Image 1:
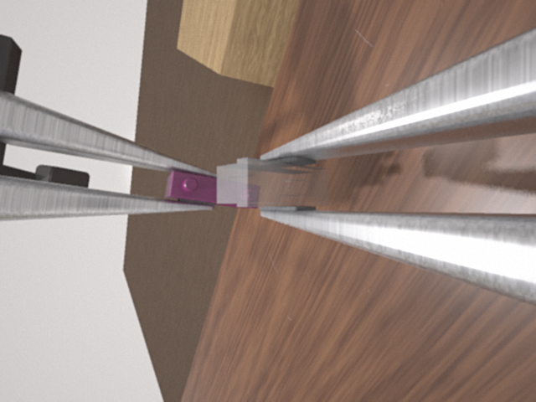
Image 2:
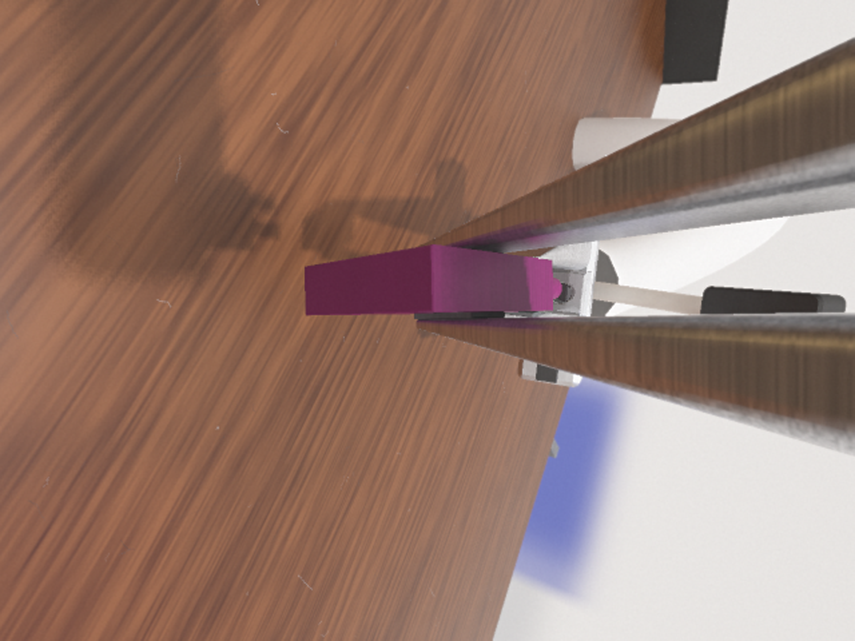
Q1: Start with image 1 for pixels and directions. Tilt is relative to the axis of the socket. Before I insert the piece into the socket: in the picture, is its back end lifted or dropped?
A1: Dropped

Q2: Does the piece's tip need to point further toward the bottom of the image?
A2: Yes

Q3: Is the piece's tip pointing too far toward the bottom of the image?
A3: No

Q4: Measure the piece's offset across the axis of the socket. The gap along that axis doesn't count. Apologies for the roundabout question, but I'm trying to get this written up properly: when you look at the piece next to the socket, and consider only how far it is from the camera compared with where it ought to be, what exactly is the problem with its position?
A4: It's too close to the camera

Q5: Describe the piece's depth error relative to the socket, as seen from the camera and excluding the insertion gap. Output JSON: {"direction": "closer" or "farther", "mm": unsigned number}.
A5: {"direction": "closer", "mm": 3}

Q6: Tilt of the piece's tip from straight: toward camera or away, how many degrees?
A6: Toward, 23°

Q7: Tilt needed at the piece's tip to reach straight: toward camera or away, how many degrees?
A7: Away, 23°

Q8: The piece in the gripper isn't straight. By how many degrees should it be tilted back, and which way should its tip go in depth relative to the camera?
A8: 23°, tip away from the camera
